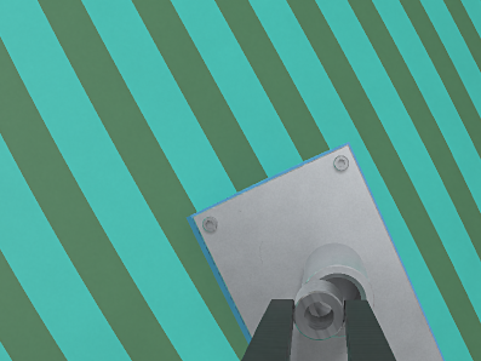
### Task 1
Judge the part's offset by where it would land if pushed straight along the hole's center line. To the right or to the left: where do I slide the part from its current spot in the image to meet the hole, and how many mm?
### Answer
To the right, 6 mm
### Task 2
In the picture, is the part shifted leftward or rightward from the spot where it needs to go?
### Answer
It's shifted leftward.
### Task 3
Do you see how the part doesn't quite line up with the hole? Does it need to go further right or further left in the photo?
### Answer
It needs to go further right.
